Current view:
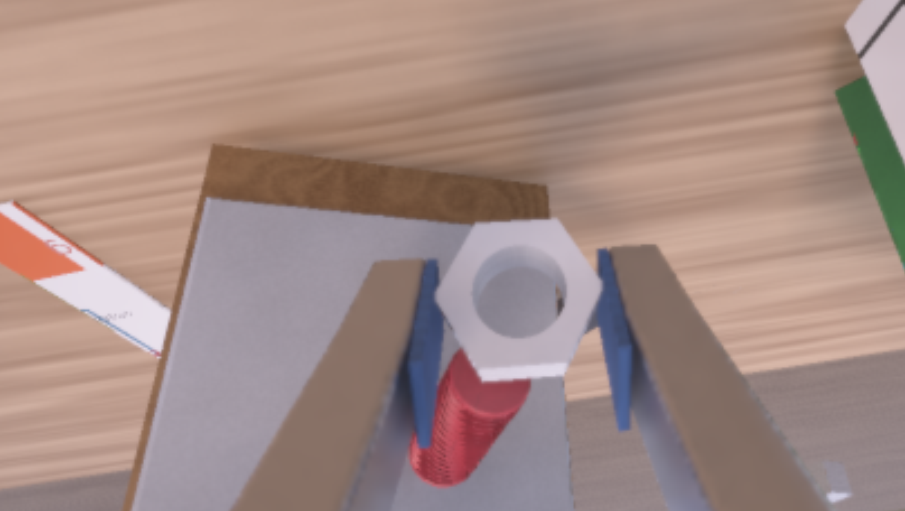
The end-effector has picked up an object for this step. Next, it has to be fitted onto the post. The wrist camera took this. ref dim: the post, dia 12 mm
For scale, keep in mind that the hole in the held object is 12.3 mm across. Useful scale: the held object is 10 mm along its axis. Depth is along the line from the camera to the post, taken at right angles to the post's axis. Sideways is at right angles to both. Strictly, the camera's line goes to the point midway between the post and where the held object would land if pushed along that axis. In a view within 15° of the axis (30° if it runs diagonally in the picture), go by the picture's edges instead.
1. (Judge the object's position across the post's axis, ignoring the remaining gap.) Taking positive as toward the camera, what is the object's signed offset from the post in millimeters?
-8.7 mm

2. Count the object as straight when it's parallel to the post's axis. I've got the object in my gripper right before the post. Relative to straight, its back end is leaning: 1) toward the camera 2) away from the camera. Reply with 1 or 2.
1

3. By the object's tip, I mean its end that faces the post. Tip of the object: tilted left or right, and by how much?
Right by 7.6°
